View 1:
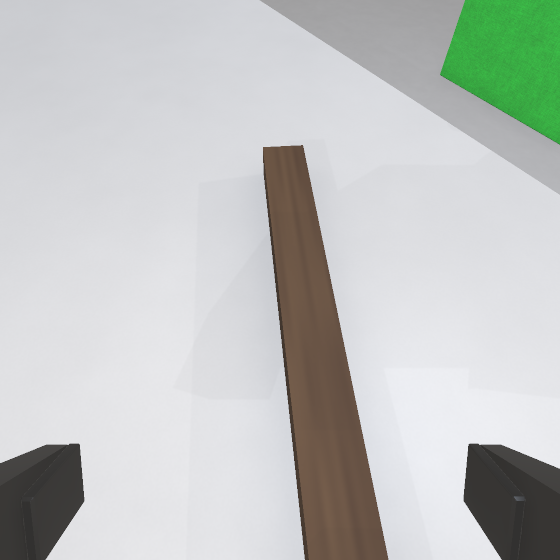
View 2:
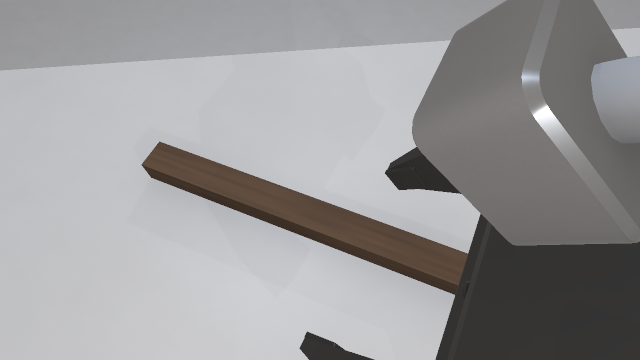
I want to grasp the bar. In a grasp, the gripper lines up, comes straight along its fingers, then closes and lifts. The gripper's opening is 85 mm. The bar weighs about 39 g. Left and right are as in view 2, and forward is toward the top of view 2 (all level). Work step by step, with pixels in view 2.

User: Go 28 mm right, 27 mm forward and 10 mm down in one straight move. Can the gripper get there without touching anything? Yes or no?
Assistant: Path of the gripper's tip: [358, 251] to [406, 209]
Height above the table: 26 mm to 15 mm
Nothing is in the way.
Answer: Yes
